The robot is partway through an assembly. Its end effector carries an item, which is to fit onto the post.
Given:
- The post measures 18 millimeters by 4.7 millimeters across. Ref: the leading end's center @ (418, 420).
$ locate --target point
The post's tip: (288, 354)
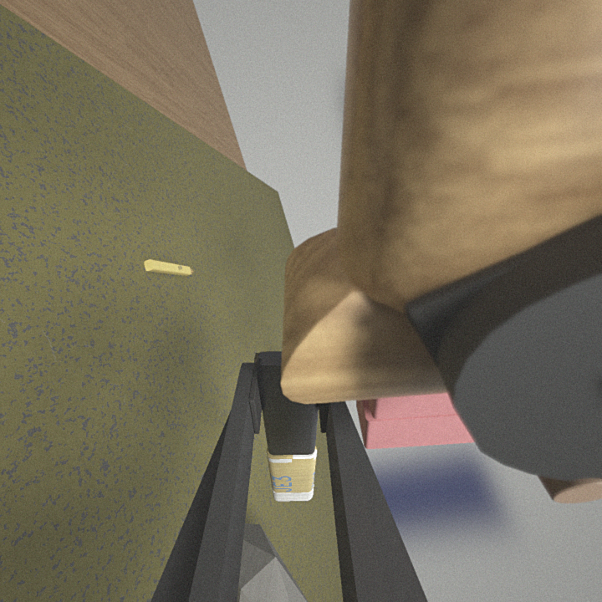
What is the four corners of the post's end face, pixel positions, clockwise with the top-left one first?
(259, 351), (318, 351), (318, 358), (258, 358)

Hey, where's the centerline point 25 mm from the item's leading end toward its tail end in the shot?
(444, 331)

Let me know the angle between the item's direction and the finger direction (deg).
60.2 degrees

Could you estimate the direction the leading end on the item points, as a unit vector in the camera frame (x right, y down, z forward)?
[0.12, 0.78, 0.62]

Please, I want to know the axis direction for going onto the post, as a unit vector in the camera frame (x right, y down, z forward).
[0.00, 0.78, 0.62]

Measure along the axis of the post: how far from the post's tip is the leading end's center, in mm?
2.6 mm

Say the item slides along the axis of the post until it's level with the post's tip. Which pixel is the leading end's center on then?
(414, 427)

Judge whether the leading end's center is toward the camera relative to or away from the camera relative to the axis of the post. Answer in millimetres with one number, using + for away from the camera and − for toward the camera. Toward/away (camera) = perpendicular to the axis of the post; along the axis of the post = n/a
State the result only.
-10.9

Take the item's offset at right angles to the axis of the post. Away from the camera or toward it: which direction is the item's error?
Toward the camera.

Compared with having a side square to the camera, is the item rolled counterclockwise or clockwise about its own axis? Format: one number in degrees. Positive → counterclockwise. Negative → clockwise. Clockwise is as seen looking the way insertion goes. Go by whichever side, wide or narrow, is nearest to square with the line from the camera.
32.9

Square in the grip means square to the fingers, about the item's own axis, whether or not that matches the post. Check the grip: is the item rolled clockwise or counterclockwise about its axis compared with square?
counterclockwise

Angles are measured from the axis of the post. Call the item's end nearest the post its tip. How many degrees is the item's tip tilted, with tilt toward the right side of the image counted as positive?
6.5°

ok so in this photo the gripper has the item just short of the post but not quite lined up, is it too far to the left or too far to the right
too far to the right

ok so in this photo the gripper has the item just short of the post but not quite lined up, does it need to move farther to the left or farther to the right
farther to the left
